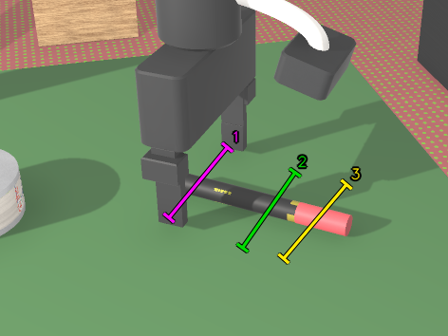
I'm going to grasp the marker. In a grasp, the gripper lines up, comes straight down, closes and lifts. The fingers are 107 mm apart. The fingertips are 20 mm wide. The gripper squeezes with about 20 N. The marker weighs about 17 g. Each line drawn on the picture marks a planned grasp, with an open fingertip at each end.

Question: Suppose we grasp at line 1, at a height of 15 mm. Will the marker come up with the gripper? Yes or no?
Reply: No
